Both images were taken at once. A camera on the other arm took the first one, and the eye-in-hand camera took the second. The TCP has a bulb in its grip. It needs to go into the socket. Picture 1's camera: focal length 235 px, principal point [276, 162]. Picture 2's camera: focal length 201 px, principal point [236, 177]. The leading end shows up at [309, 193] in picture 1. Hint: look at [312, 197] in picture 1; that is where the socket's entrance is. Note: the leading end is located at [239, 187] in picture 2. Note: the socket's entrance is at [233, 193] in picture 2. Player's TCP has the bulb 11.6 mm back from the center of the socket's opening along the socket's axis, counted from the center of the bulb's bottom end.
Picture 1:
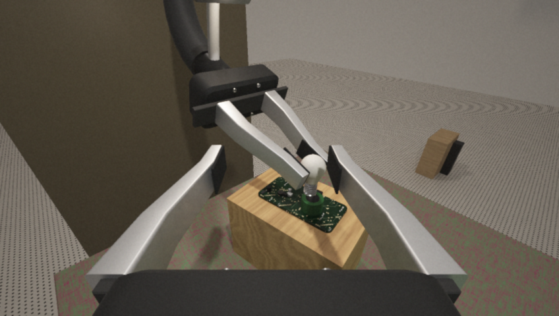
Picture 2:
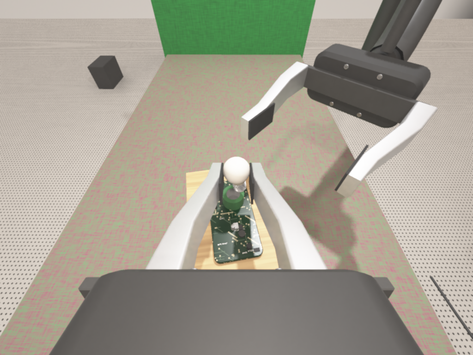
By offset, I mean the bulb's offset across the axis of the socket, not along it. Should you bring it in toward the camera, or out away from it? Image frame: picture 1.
Out away from it
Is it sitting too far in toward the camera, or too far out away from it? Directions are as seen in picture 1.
Too far in toward the camera
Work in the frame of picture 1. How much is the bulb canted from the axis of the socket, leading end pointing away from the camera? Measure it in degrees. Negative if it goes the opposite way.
-8.7
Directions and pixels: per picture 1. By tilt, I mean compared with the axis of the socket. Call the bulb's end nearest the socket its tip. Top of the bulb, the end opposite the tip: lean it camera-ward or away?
Camera-ward
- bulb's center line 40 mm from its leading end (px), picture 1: [313, 158]
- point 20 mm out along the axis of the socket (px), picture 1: [314, 183]
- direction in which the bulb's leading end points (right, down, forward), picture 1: [-0.05, 0.91, 0.40]
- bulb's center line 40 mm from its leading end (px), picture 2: [235, 164]
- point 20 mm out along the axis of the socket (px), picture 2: [233, 182]
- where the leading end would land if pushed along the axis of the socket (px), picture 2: [239, 193]
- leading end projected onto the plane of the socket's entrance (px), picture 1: [308, 201]
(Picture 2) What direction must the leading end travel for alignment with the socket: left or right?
left
